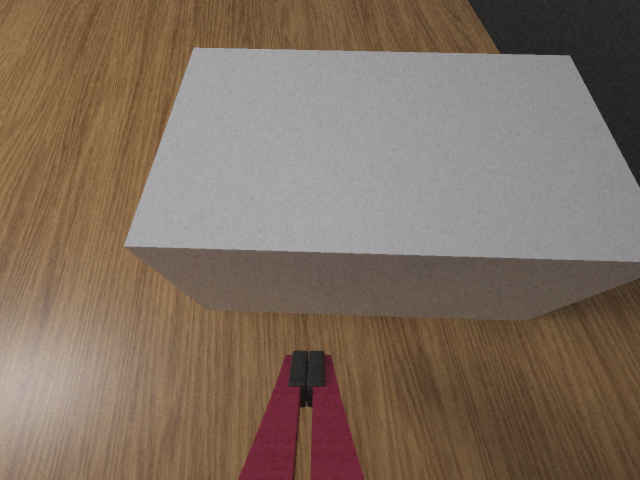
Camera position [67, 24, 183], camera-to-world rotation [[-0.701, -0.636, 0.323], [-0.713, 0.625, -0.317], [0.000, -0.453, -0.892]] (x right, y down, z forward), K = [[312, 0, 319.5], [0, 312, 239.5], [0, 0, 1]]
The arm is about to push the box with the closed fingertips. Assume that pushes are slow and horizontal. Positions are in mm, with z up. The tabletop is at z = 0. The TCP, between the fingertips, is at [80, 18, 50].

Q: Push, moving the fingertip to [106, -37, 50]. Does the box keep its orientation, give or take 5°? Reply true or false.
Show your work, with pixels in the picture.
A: The push goes from [308, 360] to [353, 234].
In the picture, it goes mostly up.
The center of mass is at [371, 194]. Projected to the push's height, it's at [373, 186].
The push's line passes through the center of mass.
Pushing up, through the center of mass, slides it with almost no turn.
Answer: true

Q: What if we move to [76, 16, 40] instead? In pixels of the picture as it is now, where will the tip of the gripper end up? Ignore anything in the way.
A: [319, 365]

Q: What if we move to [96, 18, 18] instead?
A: [288, 342]

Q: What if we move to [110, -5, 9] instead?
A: [304, 298]

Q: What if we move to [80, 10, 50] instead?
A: [323, 345]

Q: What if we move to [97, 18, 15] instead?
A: [288, 343]

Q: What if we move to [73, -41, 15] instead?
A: [396, 297]

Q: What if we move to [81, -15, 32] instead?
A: [357, 313]

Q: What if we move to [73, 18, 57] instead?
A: [320, 373]
